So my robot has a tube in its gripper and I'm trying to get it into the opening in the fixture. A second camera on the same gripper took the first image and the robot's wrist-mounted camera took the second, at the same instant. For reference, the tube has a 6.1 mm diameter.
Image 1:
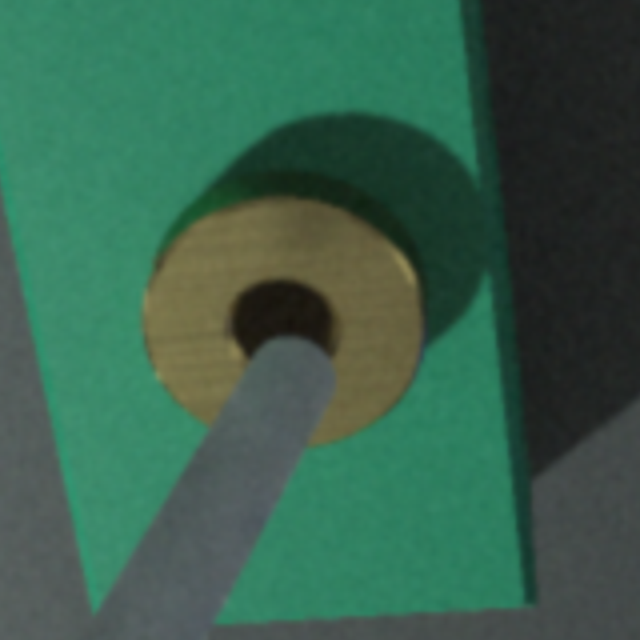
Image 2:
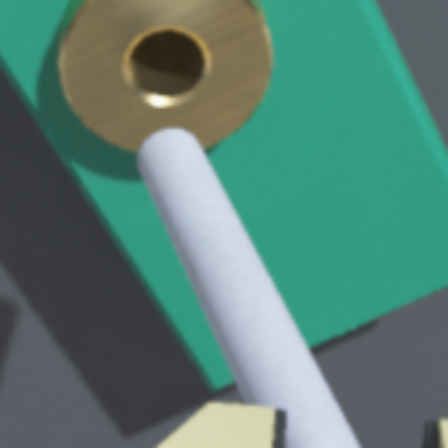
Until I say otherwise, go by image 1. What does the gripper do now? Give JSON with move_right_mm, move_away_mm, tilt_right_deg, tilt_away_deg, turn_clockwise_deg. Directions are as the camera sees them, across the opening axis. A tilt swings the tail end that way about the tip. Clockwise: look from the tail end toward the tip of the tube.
{"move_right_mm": -1.2, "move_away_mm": 3.0, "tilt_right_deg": 10, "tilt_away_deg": 2, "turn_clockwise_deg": 0}
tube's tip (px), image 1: (292, 377)
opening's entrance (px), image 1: (282, 330)
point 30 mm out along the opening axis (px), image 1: (249, 549)
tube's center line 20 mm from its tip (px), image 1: (215, 512)
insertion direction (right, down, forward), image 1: [0.20, -0.47, 0.86]
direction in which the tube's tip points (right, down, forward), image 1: [0.37, -0.41, 0.83]
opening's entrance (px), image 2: (167, 66)
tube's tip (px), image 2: (169, 157)
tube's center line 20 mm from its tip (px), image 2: (226, 274)
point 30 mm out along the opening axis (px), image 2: (188, 229)
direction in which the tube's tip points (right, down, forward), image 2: [-0.30, -0.50, 0.81]
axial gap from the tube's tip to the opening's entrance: 12.5 mm
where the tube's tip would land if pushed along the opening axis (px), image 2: (161, 95)
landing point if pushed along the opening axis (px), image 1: (303, 296)
